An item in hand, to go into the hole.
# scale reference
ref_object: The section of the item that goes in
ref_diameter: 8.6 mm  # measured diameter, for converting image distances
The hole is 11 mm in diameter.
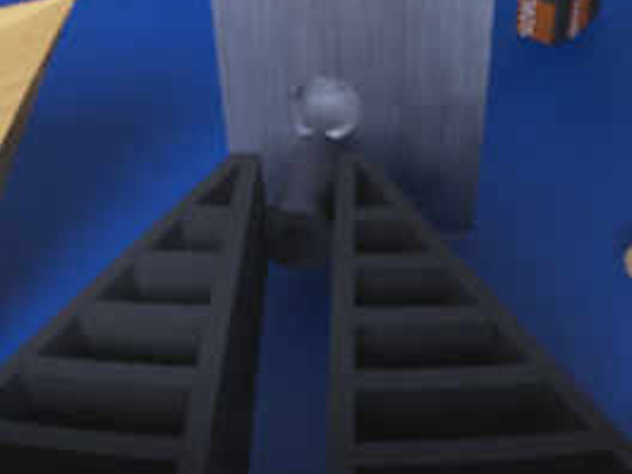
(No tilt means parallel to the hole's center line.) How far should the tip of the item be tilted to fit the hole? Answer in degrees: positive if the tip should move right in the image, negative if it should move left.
-8.2°
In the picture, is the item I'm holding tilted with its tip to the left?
No
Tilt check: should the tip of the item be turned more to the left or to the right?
left
